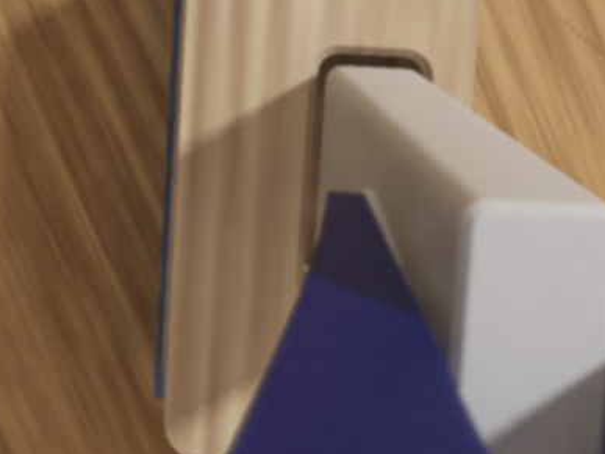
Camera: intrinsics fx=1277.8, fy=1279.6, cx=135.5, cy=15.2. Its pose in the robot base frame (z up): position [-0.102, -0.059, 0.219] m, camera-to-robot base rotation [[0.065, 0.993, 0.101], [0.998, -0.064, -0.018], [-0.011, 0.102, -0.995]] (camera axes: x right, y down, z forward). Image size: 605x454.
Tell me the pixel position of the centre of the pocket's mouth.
x=364, y=180
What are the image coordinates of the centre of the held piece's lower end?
x=365, y=186
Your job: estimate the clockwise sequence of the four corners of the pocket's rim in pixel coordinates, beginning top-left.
x=319, y=53, x=426, y=58, x=408, y=304, x=303, y=299
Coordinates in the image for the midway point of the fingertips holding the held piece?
x=429, y=261
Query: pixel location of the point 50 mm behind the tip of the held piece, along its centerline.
x=450, y=300
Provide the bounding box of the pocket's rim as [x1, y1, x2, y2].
[303, 53, 426, 304]
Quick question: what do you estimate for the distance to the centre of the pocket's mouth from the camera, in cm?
18.7 cm
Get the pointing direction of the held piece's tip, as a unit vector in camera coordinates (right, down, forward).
[0.00, -0.10, 0.99]
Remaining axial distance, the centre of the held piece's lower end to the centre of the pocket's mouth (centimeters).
0.14 cm
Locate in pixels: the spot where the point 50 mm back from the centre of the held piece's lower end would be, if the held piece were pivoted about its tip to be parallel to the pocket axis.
x=446, y=300
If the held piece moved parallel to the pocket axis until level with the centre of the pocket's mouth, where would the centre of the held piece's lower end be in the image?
x=363, y=183
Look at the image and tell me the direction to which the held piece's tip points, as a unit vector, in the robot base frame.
[0.00, -0.01, -1.00]
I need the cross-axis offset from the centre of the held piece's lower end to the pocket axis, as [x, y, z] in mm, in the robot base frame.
[-0.5, 0.1, 0.0]
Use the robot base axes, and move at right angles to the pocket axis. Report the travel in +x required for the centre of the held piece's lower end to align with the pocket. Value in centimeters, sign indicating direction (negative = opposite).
-0.05
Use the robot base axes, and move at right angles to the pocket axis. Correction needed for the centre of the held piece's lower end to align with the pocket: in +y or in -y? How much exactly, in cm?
+y, 0.01 cm
